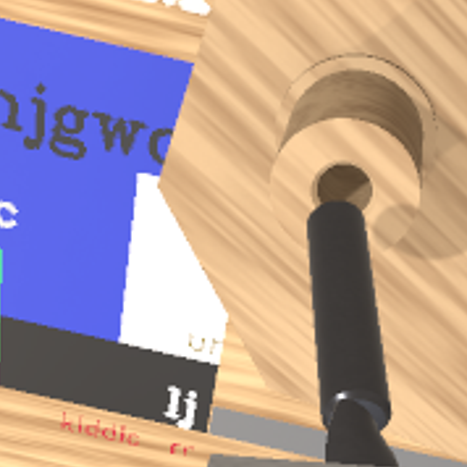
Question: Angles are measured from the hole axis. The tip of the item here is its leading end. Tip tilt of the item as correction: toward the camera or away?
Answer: As correction, the tip should be tilted 9° away from the camera.
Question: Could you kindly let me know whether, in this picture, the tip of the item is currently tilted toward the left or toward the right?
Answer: The tip is tilted toward the left.
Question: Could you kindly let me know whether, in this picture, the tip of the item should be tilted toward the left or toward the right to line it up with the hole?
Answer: The tip should be tilted toward the right.
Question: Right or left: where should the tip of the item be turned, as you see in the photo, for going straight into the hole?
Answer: right
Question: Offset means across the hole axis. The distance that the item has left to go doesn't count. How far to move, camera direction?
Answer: 1.2 mm away from the camera.
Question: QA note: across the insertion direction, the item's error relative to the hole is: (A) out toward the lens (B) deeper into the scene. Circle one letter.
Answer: A
